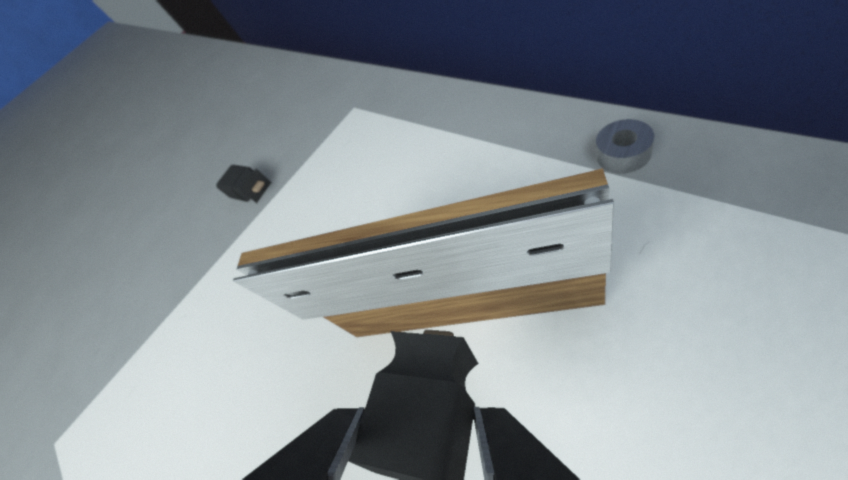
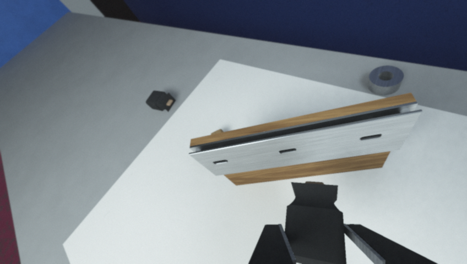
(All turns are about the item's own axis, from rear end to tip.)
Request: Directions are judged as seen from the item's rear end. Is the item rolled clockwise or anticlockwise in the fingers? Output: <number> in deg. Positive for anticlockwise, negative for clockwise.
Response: 17
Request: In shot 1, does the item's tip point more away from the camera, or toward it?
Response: away
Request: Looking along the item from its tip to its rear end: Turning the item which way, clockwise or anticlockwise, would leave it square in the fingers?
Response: anticlockwise
